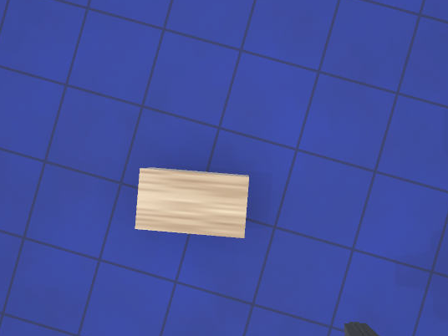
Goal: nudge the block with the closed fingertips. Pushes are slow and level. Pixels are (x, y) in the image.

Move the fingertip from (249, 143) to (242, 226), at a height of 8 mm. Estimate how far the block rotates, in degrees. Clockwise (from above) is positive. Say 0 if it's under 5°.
49
